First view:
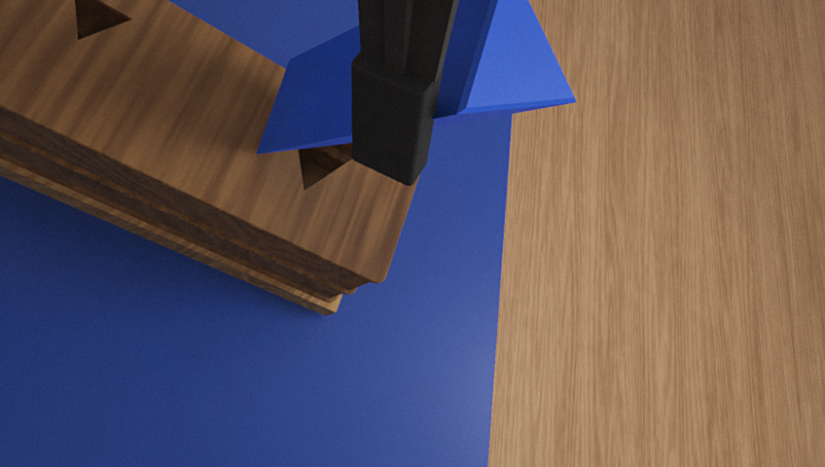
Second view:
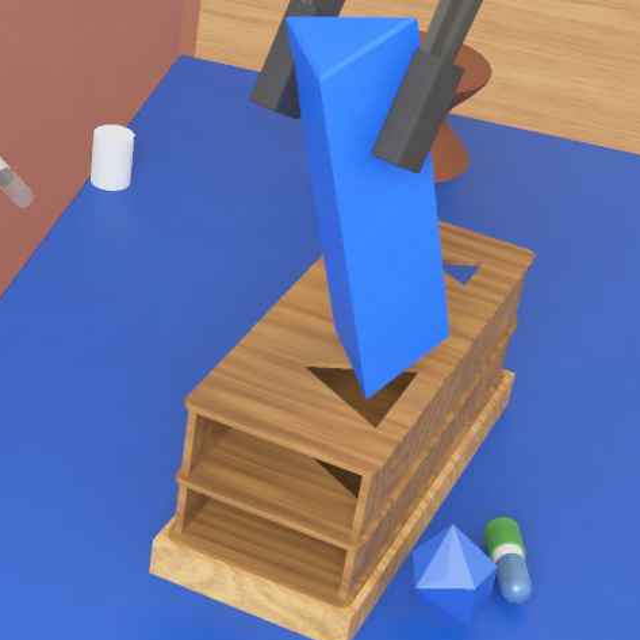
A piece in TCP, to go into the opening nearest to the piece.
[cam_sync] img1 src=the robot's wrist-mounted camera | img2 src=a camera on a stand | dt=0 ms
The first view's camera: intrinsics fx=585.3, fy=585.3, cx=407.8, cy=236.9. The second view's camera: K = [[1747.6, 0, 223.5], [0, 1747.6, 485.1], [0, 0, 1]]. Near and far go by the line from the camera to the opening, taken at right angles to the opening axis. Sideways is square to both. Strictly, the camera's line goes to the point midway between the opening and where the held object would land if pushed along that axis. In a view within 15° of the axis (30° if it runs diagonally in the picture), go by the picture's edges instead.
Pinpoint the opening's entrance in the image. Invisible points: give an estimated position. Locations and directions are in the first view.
(325, 141)

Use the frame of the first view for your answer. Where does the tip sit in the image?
(297, 119)

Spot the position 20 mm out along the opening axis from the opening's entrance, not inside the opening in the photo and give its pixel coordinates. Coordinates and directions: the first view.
(342, 122)

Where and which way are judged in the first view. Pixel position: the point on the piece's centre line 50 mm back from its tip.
(357, 102)

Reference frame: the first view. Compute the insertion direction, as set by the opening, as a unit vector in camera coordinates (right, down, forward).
[-0.47, 0.24, 0.85]

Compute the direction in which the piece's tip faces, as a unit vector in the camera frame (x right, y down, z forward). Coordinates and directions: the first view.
[-0.58, -0.04, 0.82]

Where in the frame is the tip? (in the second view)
(383, 356)

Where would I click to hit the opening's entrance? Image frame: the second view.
(365, 385)

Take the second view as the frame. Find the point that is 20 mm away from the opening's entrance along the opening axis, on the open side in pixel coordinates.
(374, 337)

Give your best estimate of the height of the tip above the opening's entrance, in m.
0.0043 m

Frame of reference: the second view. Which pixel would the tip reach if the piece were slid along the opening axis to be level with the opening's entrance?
(381, 366)

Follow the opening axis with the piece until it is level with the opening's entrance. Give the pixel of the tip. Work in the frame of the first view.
(294, 123)

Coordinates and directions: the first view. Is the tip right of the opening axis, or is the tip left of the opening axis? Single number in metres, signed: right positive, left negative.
-0.0145

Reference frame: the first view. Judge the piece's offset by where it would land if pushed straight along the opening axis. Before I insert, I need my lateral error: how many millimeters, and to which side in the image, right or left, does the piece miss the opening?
14.5 mm, left

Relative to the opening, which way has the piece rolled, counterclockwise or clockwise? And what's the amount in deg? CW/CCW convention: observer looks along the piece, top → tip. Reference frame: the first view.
Clockwise, 22 degrees

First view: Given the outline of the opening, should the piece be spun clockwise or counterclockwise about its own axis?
Counterclockwise

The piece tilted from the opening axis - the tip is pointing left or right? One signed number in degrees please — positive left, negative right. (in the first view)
15

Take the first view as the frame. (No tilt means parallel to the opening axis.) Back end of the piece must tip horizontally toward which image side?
Left

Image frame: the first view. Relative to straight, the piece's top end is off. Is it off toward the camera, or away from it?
toward

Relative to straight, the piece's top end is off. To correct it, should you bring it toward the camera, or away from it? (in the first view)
away

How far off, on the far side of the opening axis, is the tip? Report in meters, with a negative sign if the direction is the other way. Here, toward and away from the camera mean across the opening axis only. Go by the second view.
0.0143
